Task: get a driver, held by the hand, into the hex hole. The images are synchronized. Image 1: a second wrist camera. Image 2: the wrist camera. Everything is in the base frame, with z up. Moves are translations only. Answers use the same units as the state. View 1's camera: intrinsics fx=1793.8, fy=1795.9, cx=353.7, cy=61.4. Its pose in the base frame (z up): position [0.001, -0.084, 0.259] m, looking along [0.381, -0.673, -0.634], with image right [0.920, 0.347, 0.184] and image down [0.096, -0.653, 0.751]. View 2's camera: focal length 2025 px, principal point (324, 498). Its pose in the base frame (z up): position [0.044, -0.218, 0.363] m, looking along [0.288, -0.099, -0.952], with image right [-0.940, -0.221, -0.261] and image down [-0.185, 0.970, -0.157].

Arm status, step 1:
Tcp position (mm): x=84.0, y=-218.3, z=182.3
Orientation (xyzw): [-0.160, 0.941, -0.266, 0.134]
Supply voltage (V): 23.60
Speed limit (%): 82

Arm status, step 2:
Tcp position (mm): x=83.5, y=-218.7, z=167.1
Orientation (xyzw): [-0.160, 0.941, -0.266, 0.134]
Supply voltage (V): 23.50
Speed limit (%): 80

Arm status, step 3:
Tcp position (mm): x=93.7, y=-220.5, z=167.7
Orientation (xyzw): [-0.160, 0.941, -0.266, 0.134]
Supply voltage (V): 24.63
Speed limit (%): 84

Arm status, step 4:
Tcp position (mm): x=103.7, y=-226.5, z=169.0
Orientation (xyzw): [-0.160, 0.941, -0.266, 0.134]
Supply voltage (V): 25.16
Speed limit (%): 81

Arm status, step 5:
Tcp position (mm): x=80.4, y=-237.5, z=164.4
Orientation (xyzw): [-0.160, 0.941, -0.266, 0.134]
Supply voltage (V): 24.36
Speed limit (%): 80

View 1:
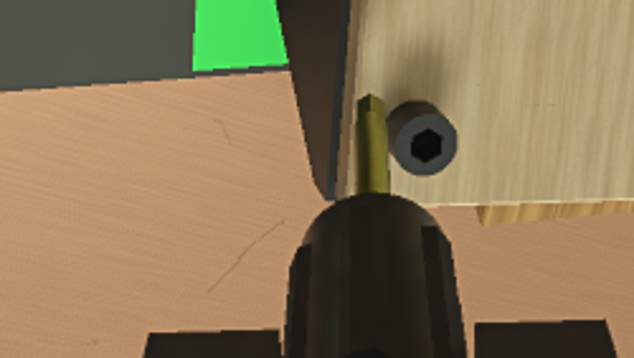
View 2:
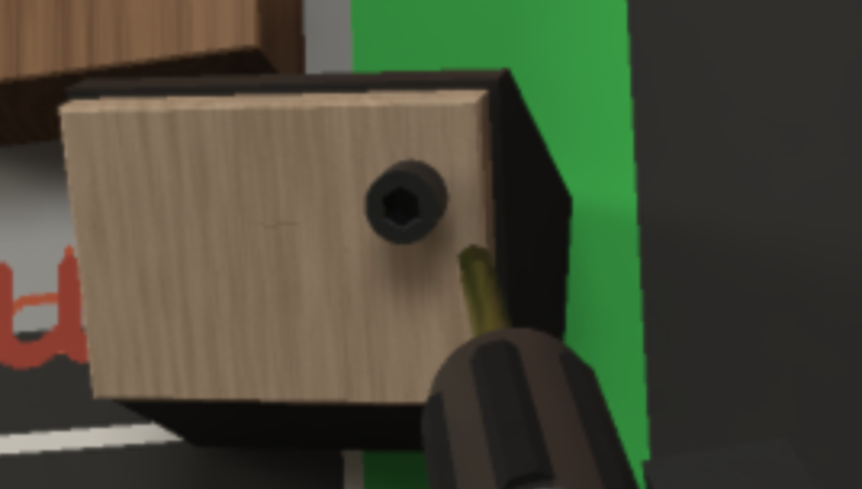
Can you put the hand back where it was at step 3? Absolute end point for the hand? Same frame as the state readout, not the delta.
x=93.7, y=-220.5, z=167.7
